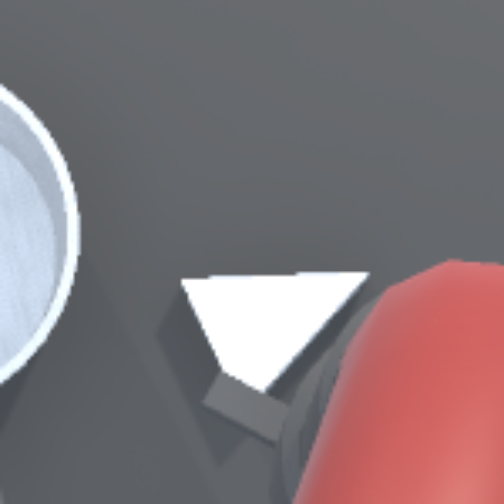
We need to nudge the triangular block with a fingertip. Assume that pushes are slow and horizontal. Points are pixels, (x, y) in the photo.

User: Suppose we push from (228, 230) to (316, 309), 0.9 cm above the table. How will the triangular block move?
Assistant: It slides, and turns clockwise by about 30° (seen from above).
